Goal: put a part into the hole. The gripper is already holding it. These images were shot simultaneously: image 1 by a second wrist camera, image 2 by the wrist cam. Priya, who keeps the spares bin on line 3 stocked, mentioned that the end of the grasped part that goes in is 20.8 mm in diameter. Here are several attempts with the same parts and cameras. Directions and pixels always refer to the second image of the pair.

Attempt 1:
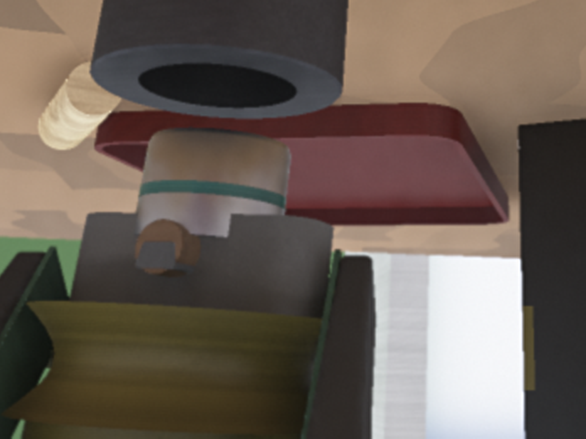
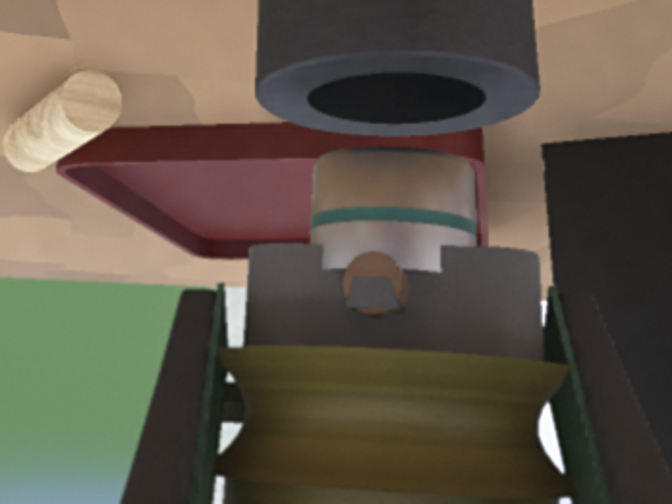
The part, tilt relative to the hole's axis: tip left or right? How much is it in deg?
right, 2°

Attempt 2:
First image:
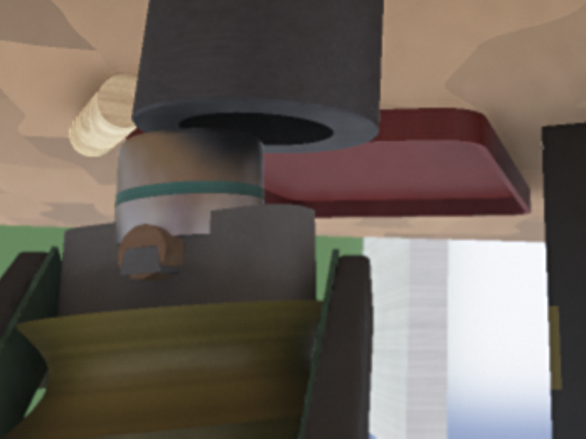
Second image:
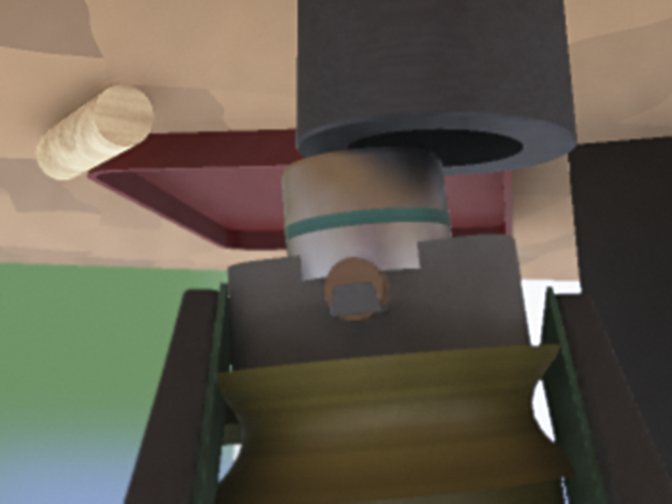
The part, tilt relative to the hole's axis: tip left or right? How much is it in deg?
left, 5°

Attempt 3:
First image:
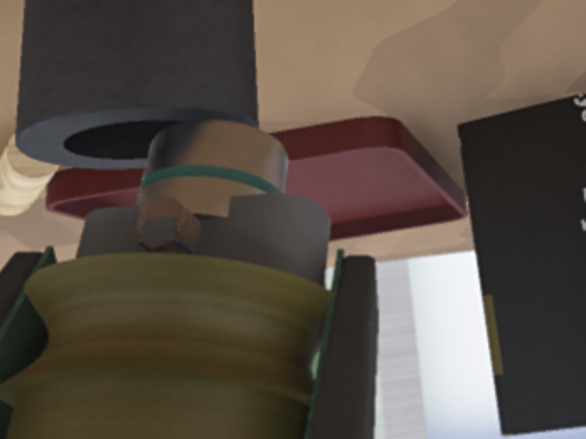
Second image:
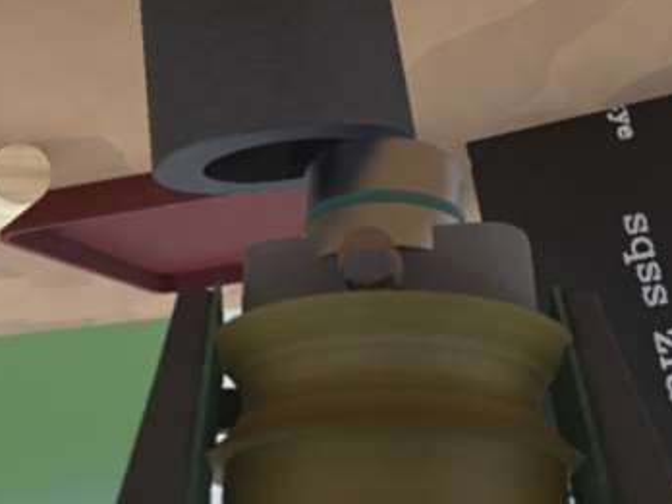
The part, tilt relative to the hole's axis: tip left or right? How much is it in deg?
right, 8°

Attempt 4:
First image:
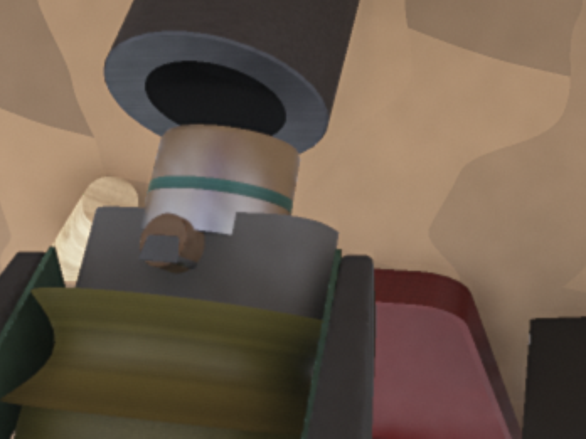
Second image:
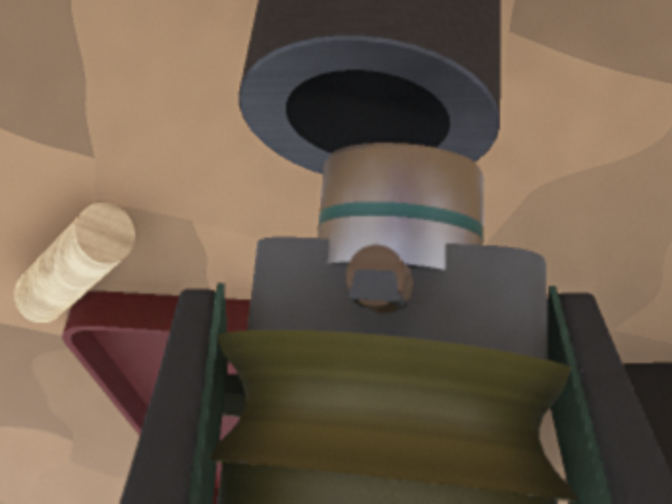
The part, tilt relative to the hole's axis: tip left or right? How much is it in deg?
left, 2°

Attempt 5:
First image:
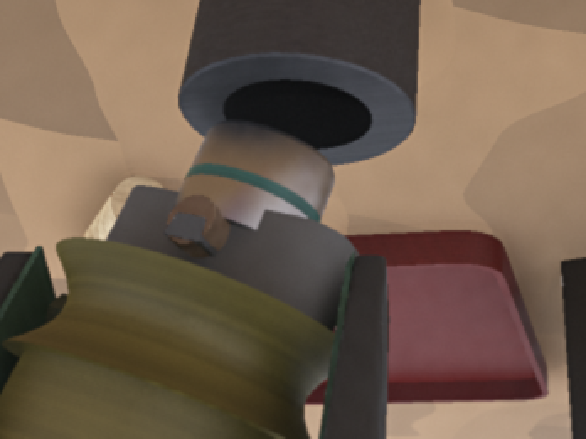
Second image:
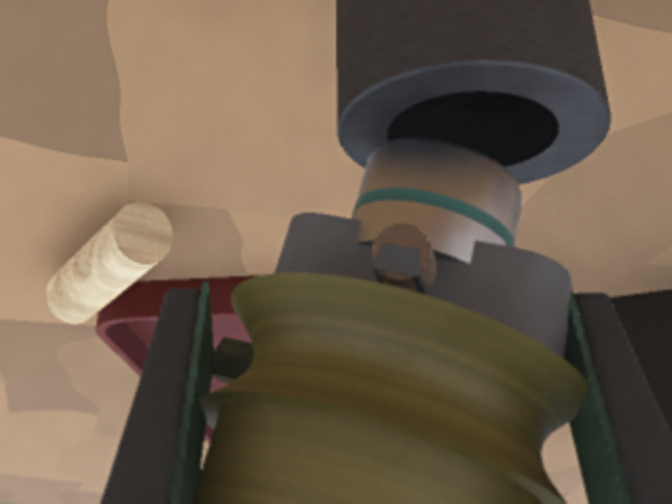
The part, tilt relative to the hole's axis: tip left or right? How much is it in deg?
right, 15°

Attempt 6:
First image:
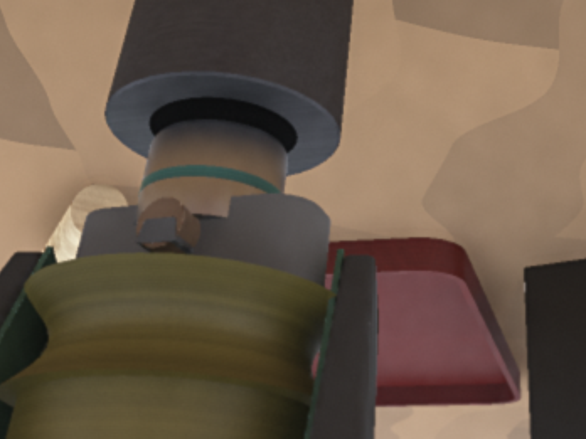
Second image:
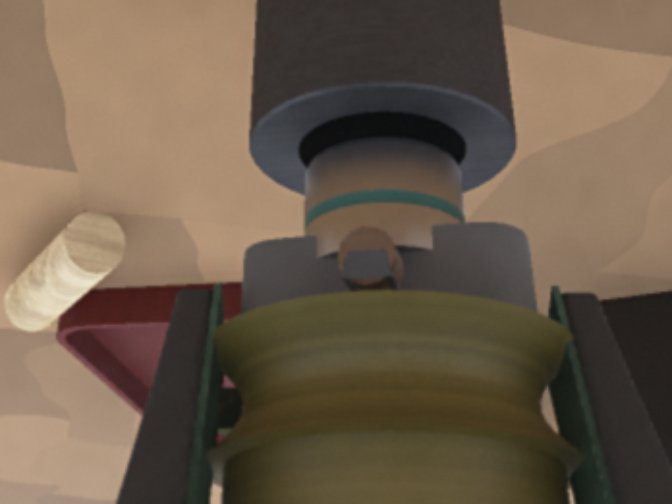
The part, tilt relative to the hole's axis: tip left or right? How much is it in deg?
0°
